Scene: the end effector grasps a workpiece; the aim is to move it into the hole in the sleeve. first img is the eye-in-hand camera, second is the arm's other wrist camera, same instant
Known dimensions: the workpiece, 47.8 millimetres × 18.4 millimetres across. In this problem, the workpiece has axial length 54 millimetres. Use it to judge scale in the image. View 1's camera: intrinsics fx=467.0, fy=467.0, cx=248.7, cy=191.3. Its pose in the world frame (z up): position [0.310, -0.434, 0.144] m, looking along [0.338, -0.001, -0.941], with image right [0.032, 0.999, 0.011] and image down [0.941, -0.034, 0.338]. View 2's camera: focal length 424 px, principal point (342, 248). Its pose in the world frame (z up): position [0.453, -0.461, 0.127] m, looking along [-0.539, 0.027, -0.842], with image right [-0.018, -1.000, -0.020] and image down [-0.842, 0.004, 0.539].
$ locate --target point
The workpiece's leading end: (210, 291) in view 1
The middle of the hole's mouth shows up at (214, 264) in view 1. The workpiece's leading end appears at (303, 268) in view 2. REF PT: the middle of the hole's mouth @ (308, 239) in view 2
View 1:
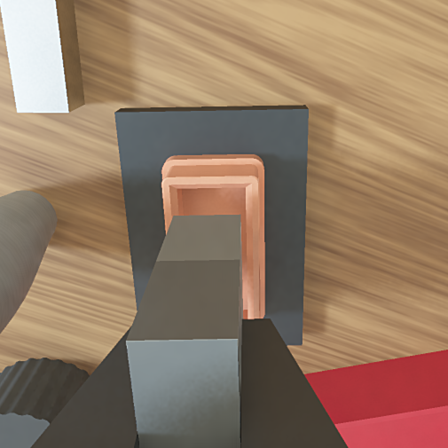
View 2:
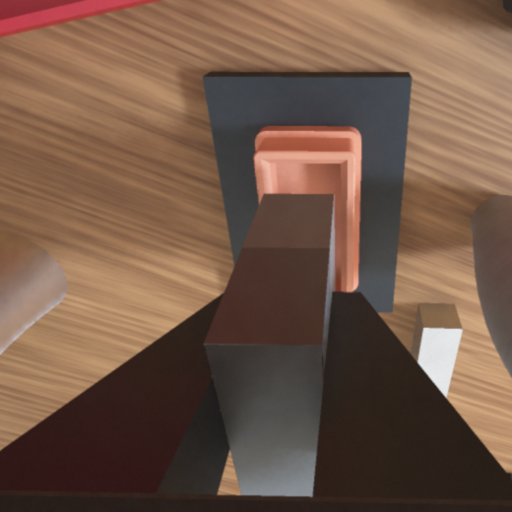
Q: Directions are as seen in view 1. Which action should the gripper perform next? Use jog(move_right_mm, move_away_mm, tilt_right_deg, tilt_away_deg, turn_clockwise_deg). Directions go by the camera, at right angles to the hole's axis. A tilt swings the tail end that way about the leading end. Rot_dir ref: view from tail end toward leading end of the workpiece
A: jog(0.0, -0.1, 0, 0, 0)
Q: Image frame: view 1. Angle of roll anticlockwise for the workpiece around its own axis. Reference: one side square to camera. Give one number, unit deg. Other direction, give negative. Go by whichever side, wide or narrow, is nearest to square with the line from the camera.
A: 9
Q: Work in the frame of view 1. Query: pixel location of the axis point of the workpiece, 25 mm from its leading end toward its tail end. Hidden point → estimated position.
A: (203, 347)
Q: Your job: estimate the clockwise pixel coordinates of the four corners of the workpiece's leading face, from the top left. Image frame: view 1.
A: (173, 215), (240, 214), (244, 358), (184, 359)
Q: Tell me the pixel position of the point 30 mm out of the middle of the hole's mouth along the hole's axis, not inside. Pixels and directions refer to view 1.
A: (207, 319)
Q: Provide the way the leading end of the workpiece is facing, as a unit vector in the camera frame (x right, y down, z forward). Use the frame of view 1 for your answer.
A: [-0.01, -0.34, 0.94]
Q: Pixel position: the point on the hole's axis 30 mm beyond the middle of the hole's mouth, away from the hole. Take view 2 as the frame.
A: (298, 299)
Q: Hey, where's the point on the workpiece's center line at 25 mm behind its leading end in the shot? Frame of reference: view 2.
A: (293, 328)
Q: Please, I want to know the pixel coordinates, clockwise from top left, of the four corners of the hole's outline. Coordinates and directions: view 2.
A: (268, 165), (340, 166), (341, 300), (281, 300)
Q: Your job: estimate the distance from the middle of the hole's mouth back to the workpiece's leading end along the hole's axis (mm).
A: 16
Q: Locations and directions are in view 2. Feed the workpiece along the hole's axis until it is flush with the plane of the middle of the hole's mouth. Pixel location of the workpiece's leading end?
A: (308, 239)
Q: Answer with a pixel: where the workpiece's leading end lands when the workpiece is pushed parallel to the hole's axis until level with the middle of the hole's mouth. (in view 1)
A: (214, 264)
